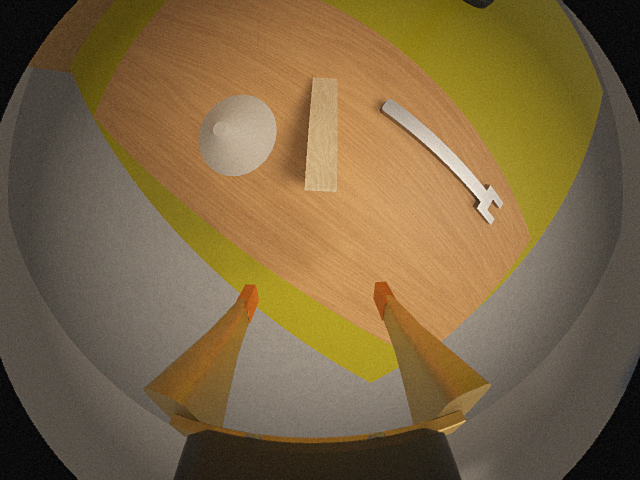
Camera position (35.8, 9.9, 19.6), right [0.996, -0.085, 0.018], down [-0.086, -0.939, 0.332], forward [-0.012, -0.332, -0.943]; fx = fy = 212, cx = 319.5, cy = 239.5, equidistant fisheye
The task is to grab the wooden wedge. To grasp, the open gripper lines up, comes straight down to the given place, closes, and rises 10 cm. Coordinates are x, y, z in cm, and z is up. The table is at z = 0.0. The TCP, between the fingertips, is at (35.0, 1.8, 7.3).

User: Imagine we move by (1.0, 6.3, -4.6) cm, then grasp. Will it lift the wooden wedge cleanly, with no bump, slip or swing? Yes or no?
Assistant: Yes

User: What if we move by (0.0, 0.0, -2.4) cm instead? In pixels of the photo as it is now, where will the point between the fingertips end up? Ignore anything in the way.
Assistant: (315, 276)

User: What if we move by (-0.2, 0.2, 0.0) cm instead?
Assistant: (312, 291)
